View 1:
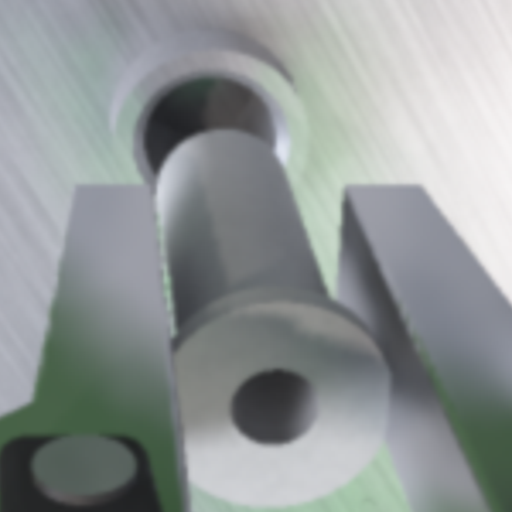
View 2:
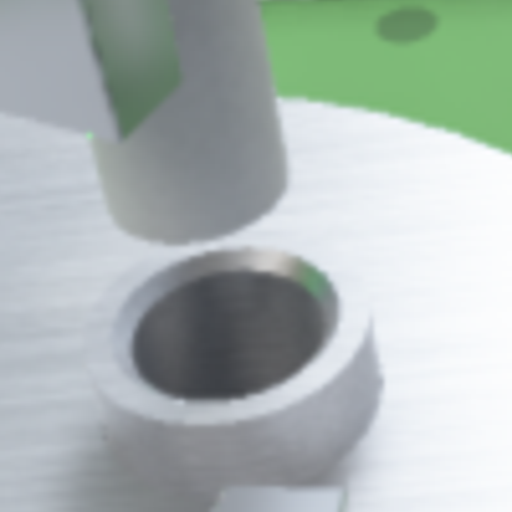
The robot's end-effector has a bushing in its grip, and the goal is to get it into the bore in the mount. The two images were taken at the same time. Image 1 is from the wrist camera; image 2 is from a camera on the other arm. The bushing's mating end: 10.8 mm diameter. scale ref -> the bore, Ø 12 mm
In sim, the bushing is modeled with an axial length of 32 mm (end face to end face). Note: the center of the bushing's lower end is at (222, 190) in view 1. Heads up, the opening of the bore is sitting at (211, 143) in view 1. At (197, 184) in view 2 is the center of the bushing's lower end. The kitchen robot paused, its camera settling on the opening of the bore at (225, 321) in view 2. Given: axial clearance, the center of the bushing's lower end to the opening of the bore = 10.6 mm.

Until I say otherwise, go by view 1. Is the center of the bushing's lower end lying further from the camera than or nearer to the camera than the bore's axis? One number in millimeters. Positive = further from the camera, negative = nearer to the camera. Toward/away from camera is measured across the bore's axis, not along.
0

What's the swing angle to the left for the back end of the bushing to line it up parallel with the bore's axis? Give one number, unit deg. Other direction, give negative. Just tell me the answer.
0

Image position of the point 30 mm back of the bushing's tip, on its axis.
(270, 390)

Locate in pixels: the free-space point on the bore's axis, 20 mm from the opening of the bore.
(234, 243)

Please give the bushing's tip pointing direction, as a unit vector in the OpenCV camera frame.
[-0.02, -0.35, 0.93]

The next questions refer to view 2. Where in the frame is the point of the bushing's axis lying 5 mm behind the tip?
(181, 114)

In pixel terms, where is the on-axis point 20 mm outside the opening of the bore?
(166, 48)

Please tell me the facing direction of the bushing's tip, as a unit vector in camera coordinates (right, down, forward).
[0.07, 0.73, 0.68]

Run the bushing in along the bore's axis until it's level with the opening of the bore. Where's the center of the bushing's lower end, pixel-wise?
(227, 322)

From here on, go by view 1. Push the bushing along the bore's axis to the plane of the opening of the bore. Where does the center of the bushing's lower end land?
(211, 141)
